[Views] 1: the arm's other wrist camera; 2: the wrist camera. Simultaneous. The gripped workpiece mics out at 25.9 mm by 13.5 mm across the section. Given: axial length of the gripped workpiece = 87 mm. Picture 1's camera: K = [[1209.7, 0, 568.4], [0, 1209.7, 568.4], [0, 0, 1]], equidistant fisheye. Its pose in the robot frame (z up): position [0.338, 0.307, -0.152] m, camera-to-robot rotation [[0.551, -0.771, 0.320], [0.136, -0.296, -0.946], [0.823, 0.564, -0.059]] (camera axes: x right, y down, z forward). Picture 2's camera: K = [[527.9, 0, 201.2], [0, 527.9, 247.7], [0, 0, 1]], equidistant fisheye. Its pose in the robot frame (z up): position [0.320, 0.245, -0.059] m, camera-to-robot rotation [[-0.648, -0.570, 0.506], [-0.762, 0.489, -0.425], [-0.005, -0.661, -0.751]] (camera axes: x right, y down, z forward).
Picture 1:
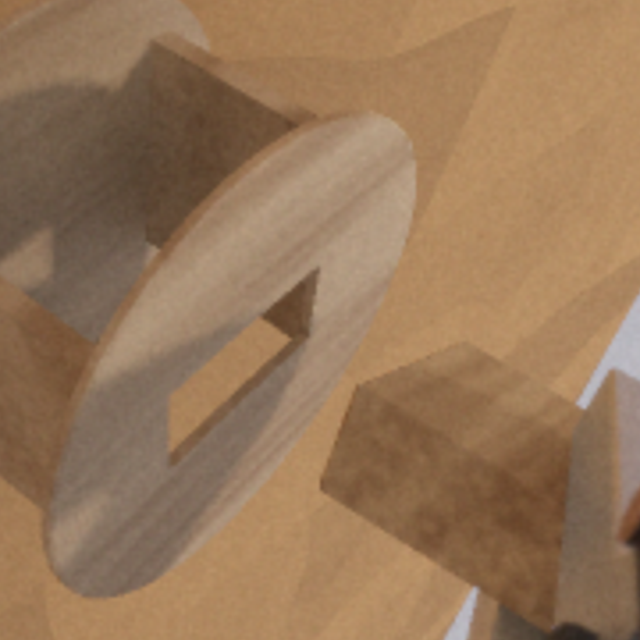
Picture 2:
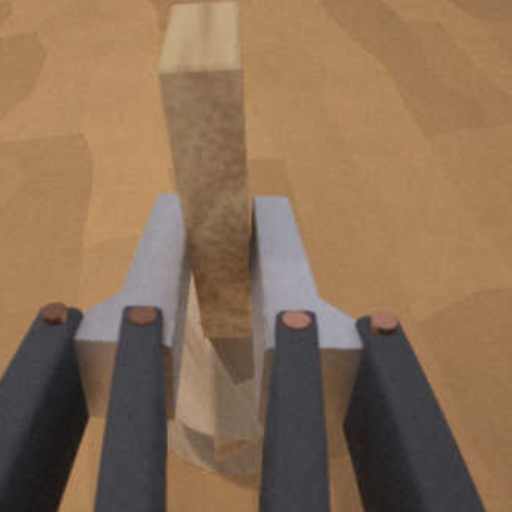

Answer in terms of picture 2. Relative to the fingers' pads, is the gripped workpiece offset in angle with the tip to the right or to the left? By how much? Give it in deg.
4.5° right

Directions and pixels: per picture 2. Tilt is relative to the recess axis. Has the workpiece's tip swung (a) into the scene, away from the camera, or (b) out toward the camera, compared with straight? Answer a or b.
a
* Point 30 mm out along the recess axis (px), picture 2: (242, 289)
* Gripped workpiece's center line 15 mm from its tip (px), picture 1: (499, 472)
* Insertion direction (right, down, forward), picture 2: [0.00, 0.66, 0.75]

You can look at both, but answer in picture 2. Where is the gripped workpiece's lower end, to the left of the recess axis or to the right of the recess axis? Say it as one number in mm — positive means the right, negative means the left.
-3.8

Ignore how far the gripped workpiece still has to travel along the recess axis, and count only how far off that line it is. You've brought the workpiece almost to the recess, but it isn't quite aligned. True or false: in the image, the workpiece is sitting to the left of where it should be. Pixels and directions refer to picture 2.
True

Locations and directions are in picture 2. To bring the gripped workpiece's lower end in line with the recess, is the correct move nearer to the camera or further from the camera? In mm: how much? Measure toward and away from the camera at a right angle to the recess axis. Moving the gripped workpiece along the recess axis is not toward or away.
5.2 mm nearer

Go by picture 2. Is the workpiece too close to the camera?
No.

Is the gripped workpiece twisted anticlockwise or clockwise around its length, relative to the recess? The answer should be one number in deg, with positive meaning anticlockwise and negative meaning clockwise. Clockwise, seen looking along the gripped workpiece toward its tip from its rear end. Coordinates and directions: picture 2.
-28.2
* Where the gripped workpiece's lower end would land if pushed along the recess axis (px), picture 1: (278, 331)
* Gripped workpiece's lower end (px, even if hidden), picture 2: (228, 300)
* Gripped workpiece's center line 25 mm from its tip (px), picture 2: (223, 248)
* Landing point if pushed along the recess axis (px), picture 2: (226, 331)
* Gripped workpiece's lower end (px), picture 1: (391, 407)
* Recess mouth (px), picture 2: (237, 345)
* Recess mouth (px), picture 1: (244, 365)
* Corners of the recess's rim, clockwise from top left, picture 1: (168, 397), (320, 263), (308, 339), (168, 471)
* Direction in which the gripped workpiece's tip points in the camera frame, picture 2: [0.09, 0.63, 0.77]

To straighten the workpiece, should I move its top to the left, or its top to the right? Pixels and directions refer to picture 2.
Top to the right
